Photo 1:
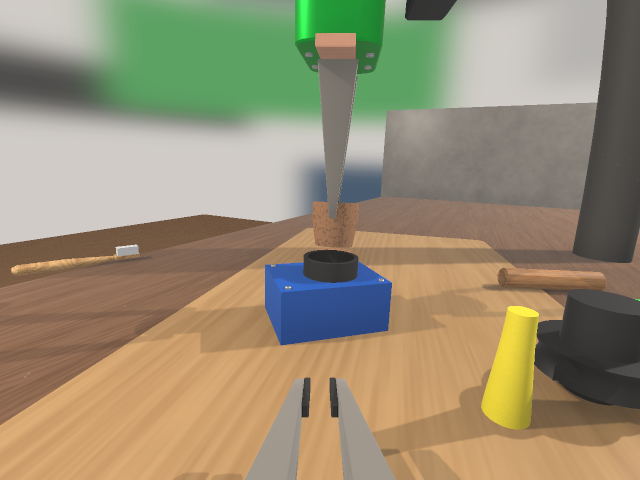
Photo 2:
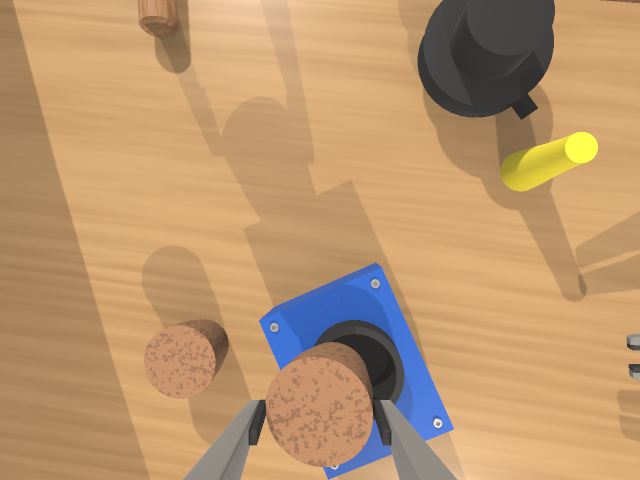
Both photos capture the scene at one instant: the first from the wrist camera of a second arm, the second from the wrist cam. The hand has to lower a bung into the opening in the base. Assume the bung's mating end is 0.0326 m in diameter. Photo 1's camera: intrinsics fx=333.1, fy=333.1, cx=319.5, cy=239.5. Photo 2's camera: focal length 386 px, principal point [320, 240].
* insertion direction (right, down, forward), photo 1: [-0.03, 0.98, 0.21]
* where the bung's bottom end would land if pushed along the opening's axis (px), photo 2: [334, 371]
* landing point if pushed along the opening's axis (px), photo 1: [333, 253]
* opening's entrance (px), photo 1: [331, 256]
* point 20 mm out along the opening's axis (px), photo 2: [356, 394]

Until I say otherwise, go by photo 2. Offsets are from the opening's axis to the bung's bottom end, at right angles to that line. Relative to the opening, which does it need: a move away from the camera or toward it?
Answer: away
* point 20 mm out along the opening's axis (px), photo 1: [332, 229]
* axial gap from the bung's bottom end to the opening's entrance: 6 mm
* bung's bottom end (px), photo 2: [333, 376]
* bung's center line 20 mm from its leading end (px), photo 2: [324, 397]
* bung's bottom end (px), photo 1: [333, 245]
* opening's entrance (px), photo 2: [355, 374]
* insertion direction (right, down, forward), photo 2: [0.07, 0.00, 1.00]

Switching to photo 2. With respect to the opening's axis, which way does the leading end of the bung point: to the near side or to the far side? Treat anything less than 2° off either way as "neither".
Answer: neither
